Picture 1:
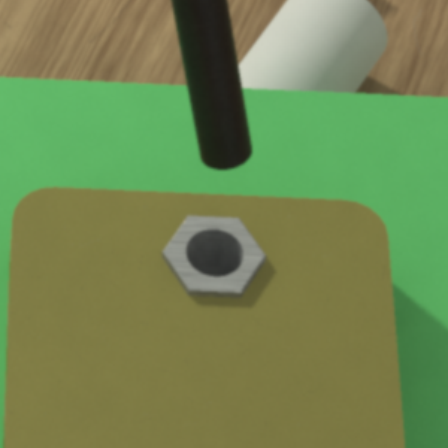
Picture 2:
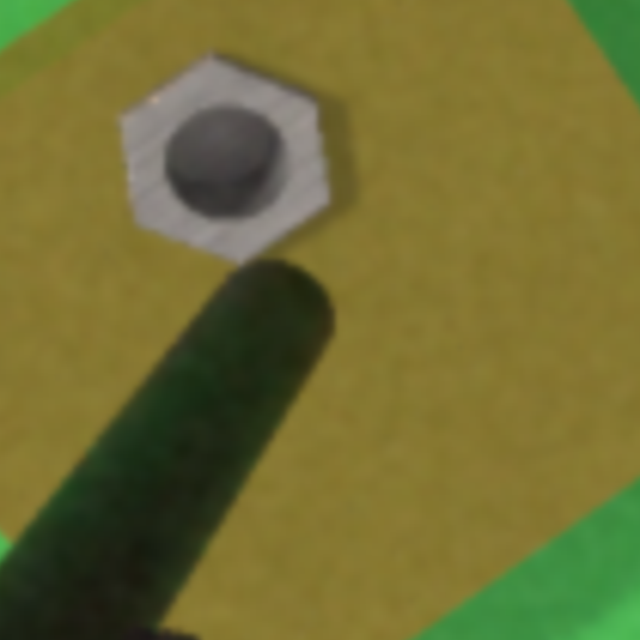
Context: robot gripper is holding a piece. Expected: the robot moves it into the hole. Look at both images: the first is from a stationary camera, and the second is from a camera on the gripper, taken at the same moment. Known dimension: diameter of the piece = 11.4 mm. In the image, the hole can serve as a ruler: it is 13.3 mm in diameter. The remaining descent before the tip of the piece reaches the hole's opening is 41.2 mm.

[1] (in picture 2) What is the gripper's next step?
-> Swing the piece's back end 17 degrees right and 9 degrees farther from the camera, pivoting on its tip. Shift the piece 1.4 mm right and 2.6 mm closer to the camera. Then guide it straight in.
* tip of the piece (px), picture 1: (226, 152)
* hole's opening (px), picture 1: (214, 252)
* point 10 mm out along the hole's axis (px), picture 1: (219, 227)
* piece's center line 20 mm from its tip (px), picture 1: (213, 80)
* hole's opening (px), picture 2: (227, 163)
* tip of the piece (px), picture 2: (274, 316)
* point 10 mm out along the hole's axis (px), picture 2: (238, 190)
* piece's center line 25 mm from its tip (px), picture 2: (214, 402)
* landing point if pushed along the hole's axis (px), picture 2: (224, 189)
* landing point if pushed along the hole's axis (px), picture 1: (206, 259)
